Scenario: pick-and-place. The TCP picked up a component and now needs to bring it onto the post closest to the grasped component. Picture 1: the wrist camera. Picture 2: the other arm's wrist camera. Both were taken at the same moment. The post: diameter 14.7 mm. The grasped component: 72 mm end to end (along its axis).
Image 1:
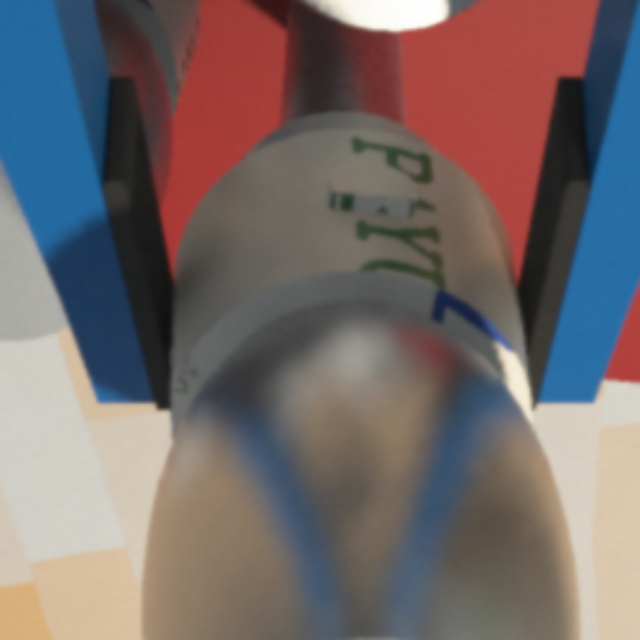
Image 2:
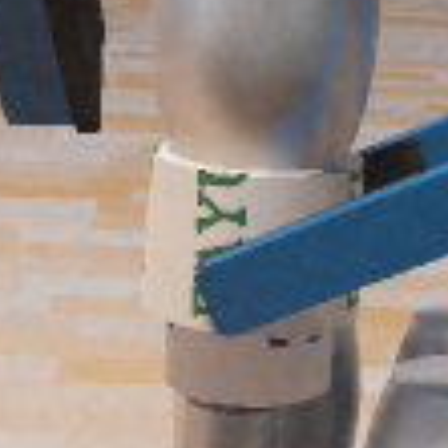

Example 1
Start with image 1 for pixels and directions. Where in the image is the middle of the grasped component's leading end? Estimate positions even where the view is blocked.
[341, 230]
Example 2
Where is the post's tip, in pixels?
[342, 233]
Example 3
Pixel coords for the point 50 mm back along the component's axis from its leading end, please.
[357, 553]
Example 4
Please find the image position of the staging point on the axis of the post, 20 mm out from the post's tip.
[342, 335]
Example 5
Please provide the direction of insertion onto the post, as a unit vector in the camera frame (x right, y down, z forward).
[0.00, -0.68, 0.73]
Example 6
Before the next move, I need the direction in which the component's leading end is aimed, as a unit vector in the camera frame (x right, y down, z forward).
[-0.03, -0.70, 0.71]
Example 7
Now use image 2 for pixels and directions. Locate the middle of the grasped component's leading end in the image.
[246, 380]
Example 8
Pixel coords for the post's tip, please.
[232, 398]
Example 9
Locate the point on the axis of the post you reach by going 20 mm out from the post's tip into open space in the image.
[242, 268]
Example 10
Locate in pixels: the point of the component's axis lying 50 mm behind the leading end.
[264, 42]
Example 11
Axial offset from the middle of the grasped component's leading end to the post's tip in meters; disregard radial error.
0.0030 m
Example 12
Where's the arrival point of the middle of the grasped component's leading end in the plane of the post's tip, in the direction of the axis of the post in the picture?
[245, 399]
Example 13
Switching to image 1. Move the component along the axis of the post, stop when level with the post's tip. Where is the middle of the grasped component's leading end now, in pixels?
[341, 216]
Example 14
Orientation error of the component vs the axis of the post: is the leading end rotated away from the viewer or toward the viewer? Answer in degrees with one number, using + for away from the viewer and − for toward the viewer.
-1.3
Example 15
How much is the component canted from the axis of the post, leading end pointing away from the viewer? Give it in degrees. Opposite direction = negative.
-1.3
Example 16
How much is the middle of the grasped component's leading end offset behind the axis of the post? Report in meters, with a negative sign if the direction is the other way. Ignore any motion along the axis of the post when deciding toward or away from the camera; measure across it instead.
-0.0019
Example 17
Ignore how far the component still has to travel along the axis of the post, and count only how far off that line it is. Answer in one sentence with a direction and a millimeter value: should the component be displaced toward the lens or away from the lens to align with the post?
It should be displaced 1.9 mm away from the lens.
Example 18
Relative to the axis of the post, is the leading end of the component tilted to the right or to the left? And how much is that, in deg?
Left, 1.5 degrees
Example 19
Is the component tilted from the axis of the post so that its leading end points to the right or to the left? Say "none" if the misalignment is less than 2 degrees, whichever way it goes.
none
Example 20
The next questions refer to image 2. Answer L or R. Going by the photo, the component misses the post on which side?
R
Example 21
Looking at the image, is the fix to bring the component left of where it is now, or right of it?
The fix is to bring it left.
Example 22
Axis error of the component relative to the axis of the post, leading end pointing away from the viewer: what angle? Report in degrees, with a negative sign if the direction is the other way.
1.4
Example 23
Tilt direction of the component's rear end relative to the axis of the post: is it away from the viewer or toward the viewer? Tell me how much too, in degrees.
Toward, 1.4 degrees
